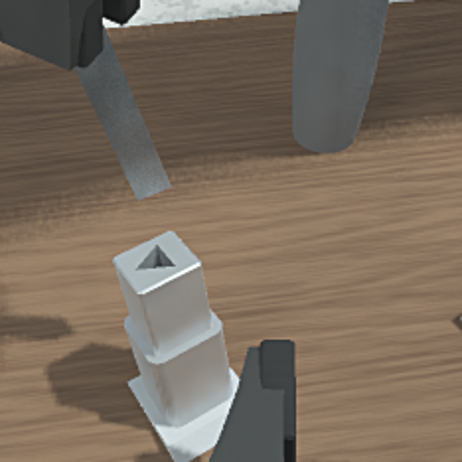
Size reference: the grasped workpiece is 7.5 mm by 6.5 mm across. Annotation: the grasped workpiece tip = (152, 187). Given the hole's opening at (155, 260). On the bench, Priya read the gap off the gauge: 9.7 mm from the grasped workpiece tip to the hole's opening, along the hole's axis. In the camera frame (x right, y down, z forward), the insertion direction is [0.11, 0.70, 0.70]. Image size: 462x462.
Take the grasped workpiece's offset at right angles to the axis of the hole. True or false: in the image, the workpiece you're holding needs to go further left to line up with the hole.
True
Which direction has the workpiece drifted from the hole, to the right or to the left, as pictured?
It has drifted to the right.
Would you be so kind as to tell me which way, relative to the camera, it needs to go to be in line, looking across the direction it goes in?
Toward the camera
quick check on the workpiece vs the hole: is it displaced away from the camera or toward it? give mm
away from the camera, 11 mm
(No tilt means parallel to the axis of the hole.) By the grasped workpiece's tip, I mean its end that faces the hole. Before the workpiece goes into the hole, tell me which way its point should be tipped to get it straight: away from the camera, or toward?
Toward
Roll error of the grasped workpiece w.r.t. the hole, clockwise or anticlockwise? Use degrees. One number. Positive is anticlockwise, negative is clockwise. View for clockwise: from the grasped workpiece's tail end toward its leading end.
15.1
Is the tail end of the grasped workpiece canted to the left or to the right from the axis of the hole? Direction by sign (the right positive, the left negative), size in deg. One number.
-8.7
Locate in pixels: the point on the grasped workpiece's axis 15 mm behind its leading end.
(126, 130)
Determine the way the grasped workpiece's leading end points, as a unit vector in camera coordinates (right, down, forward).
[0.24, 0.63, 0.74]
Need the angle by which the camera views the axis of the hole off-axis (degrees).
48.0
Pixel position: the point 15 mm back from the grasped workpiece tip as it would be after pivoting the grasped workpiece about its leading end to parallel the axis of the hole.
(137, 125)
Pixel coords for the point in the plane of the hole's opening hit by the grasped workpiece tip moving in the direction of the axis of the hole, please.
(160, 223)
